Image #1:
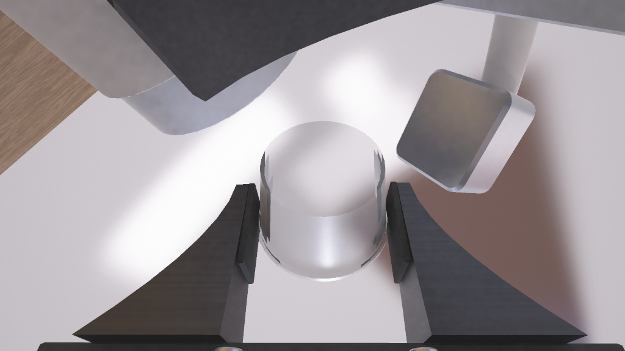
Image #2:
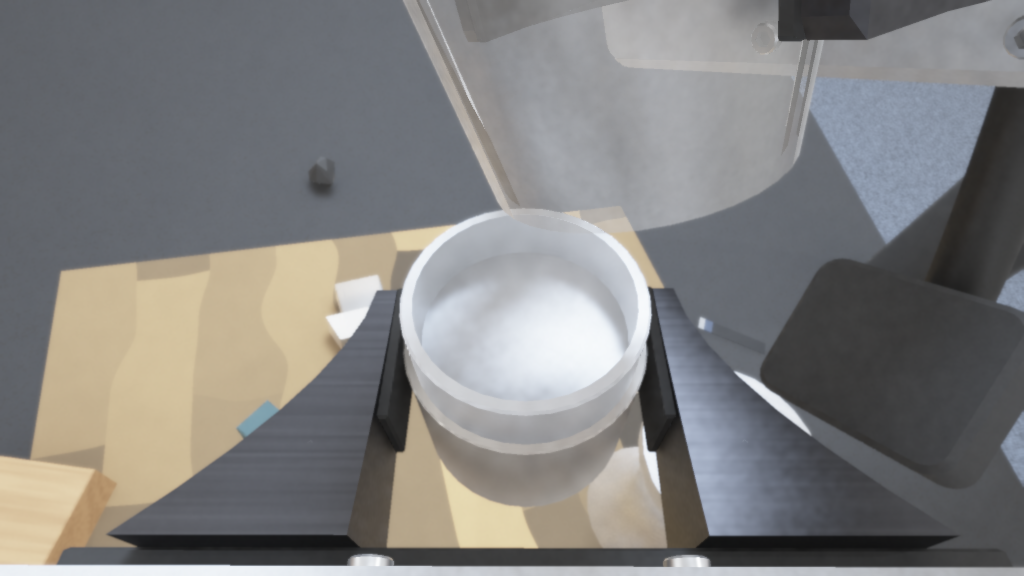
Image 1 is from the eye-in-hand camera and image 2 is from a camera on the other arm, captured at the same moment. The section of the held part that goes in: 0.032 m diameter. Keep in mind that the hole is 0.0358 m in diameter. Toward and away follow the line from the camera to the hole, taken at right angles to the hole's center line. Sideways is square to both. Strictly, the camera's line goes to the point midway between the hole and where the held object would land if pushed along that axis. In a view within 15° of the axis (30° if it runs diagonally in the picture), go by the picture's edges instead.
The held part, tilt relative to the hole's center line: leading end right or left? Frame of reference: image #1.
right
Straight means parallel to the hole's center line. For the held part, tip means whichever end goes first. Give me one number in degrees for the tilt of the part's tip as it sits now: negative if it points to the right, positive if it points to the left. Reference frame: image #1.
-21.6°
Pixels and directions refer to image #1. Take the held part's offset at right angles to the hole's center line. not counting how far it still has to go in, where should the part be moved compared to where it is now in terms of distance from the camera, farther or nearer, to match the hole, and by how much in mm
farther, 11.9 mm
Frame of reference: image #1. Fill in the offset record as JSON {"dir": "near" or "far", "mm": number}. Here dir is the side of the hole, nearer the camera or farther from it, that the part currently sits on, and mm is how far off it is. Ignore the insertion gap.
{"dir": "near", "mm": 11.9}
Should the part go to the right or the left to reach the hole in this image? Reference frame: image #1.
The left
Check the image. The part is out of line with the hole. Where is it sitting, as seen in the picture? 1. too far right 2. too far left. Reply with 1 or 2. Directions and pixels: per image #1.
1
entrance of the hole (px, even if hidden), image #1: (225, 65)
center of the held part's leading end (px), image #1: (322, 163)
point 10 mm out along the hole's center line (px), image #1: (251, 98)
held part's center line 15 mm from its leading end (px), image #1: (322, 196)
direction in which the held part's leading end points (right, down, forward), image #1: [-0.03, -0.62, -0.78]
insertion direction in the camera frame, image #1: [-0.44, -0.56, -0.71]
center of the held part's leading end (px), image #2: (636, 159)
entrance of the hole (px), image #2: (524, 296)
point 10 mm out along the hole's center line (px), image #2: (524, 256)
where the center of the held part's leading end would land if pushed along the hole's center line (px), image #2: (604, 310)
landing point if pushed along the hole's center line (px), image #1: (257, 73)
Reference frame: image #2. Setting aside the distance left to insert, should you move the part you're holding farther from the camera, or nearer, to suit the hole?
Farther
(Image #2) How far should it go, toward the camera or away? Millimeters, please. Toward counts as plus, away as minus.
-1.1 mm
